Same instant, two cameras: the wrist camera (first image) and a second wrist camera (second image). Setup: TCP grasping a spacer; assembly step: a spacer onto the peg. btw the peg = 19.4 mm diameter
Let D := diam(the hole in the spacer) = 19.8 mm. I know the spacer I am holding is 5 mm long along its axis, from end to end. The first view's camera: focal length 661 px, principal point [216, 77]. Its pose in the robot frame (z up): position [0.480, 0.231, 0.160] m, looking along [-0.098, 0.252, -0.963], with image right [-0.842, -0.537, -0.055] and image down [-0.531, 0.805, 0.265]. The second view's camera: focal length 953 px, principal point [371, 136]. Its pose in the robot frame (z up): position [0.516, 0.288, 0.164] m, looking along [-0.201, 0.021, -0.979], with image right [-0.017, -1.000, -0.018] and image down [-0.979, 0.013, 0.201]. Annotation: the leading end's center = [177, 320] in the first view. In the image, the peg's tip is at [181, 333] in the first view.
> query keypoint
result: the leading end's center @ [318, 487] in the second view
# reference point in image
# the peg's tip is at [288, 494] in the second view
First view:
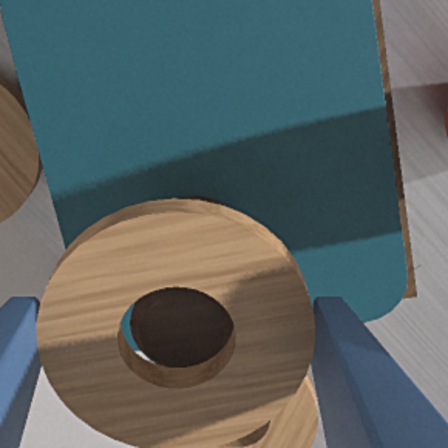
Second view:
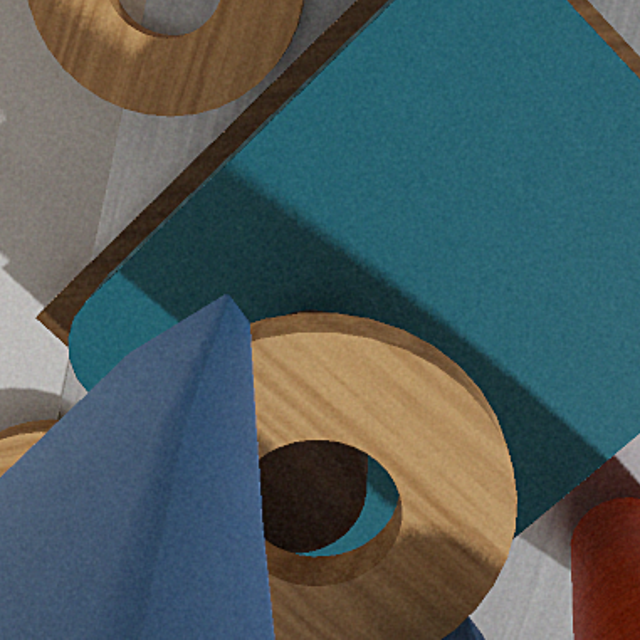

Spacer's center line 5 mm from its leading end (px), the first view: [176, 338]
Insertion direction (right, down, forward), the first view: [0.06, -0.26, 0.96]
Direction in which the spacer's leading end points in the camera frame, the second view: [-0.02, -0.27, 0.96]
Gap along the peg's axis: 2.9 mm
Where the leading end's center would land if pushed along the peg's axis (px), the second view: [319, 474]
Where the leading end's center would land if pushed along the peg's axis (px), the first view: [179, 309]
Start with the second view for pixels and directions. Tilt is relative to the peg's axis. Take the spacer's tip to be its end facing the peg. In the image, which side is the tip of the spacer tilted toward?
Left
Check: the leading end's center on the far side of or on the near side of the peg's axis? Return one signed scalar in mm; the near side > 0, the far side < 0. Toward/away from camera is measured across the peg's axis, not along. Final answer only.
3.4
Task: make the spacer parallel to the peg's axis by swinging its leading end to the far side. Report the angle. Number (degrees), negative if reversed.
3
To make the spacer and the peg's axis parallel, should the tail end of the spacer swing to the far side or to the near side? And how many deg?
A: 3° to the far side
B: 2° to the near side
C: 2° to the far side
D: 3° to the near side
D
